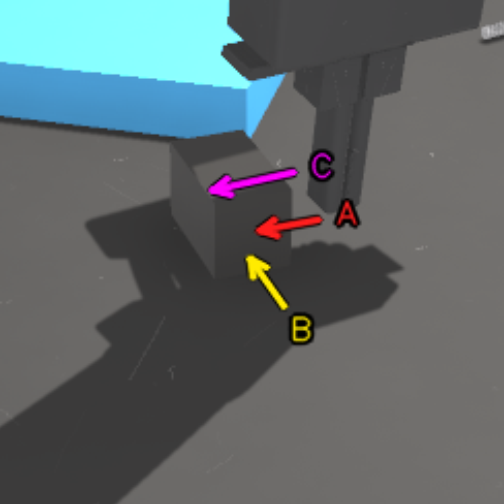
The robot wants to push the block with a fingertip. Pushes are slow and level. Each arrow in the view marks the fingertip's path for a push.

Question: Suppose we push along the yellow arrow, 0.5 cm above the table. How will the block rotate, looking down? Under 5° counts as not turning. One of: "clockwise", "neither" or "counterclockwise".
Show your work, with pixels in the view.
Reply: The push goes from [284, 306] to [250, 258].
In the view, it goes mostly up.
The center of mass is at [229, 202]. Projected to the push's height, it's at [229, 229].
The push's line passes through the center of mass.
Pushing up, through the center of mass, slides it with almost no turn.
Answer: neither
